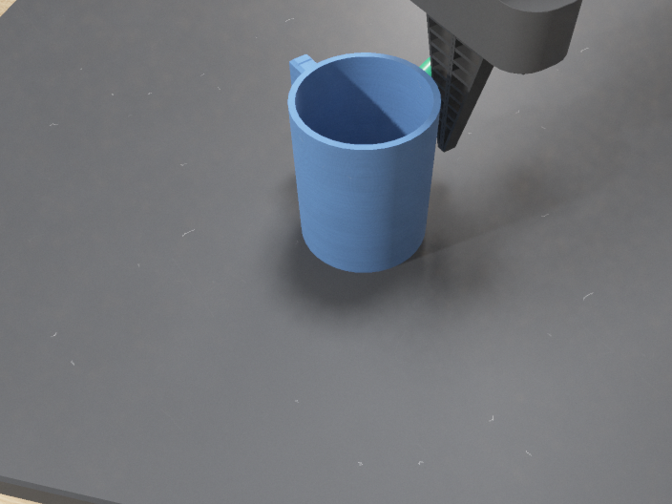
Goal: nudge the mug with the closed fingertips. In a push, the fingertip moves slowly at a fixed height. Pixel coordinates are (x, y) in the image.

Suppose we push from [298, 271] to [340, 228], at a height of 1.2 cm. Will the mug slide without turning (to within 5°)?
Yes.
